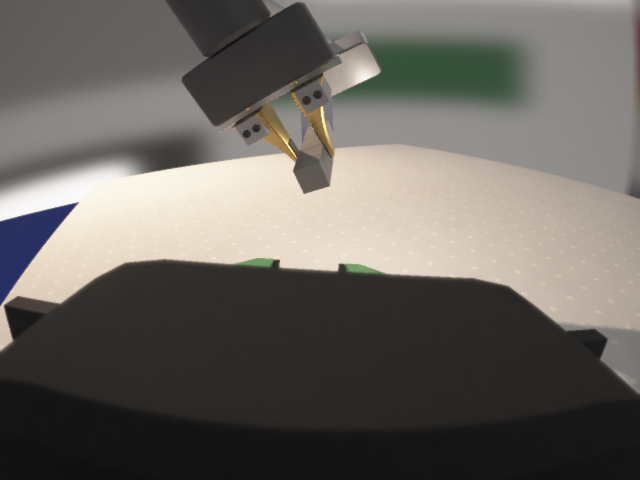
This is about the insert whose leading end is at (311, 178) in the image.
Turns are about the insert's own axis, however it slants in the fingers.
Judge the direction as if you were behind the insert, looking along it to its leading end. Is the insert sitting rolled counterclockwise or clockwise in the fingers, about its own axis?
Counterclockwise

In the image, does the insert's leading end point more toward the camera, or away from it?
Toward

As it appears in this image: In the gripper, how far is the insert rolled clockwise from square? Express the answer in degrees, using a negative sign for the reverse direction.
8

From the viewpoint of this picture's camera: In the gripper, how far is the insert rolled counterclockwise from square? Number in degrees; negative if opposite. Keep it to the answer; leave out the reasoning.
-8
